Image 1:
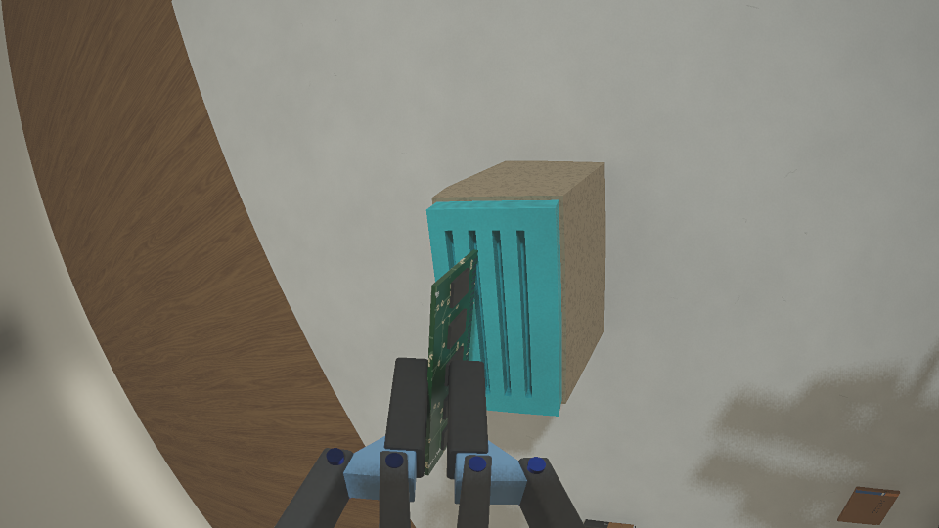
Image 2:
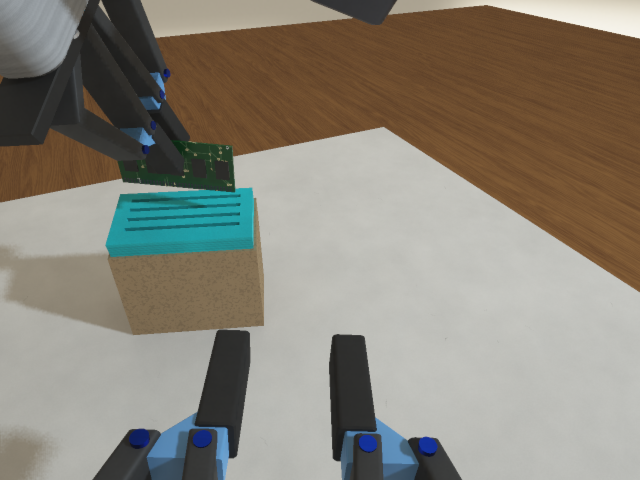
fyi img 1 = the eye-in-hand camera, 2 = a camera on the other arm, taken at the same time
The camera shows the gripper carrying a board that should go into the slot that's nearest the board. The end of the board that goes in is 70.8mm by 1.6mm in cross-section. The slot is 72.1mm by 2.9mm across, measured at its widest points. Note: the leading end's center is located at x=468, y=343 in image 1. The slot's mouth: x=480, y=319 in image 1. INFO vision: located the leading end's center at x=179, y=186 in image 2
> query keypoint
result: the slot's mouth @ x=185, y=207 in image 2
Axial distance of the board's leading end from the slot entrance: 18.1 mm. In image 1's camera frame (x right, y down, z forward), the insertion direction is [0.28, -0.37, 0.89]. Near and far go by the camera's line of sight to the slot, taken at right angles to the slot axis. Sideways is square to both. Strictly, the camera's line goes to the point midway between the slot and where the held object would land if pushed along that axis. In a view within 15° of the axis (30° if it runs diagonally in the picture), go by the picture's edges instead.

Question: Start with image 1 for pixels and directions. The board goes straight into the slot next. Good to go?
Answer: Not yet. Tilt the board's back end 5° right, pivoting on its leading end. Roll it 9° counterclockwise, as seen from its back end. Then guide it straight in.
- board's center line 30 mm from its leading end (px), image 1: x=433, y=388
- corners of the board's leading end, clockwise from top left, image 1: x=473, y=253, x=478, y=254, x=463, y=418, x=459, y=417
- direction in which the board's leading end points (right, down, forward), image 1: [0.35, -0.31, 0.88]
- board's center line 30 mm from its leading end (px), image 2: x=172, y=145
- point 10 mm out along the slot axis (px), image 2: x=182, y=196
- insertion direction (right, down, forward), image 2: [-0.02, 0.68, 0.73]
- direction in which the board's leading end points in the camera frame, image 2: [-0.07, 0.73, 0.68]
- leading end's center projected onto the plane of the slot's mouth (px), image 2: x=185, y=207
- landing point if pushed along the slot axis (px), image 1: x=481, y=319
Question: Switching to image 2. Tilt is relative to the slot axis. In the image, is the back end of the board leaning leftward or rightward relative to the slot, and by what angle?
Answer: Rightward, 4°
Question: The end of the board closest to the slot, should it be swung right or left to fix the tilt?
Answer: It should be swung right.
